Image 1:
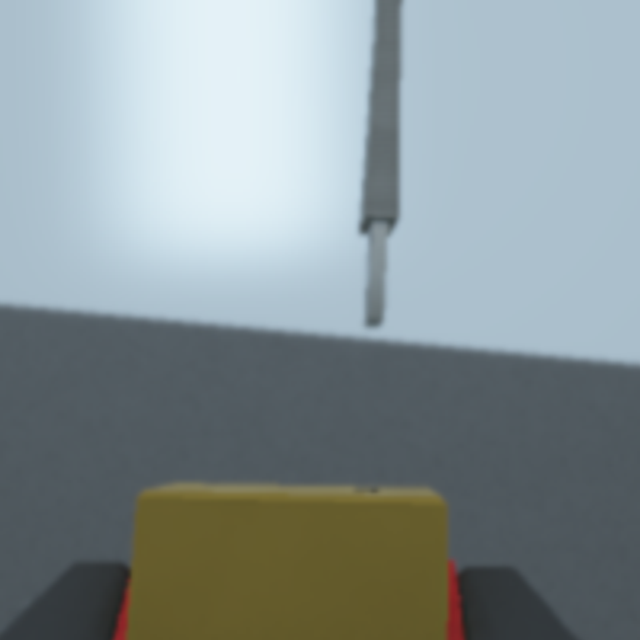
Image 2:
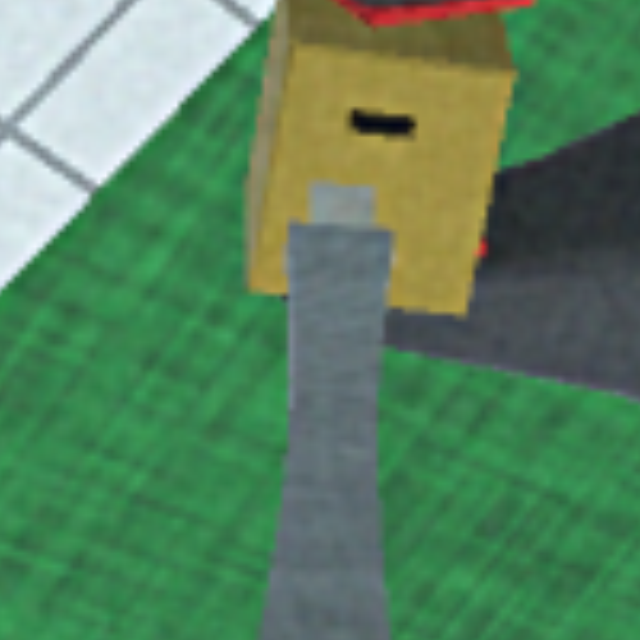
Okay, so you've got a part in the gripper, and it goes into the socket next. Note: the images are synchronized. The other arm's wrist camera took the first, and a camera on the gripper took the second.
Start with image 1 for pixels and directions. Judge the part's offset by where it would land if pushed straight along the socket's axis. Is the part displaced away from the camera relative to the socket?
Yes
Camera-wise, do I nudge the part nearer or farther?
nearer
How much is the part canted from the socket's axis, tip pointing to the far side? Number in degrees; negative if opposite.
-3
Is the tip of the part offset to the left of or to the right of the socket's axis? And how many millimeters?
right, 0.3 mm
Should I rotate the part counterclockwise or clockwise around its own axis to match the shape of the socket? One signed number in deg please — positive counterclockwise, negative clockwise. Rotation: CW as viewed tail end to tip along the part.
-5
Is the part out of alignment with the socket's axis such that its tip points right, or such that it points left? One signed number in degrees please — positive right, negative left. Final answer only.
-1
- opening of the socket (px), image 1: (366, 490)
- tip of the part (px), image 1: (373, 324)
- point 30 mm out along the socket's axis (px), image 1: (375, 56)
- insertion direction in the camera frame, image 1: [-0.02, 0.96, -0.28]
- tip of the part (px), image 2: (342, 192)
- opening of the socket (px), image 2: (381, 124)
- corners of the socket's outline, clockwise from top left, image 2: (350, 109), (416, 117), (412, 139), (347, 131)
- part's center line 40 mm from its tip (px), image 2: (327, 553)
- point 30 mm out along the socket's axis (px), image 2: (408, 361)
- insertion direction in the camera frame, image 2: [-0.06, -0.44, 0.89]
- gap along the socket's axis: 11.1 mm
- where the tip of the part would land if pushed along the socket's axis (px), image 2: (336, 114)
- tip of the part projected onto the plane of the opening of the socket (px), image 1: (370, 489)
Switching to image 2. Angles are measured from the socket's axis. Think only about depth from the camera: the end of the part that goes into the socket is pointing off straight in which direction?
Away from the camera
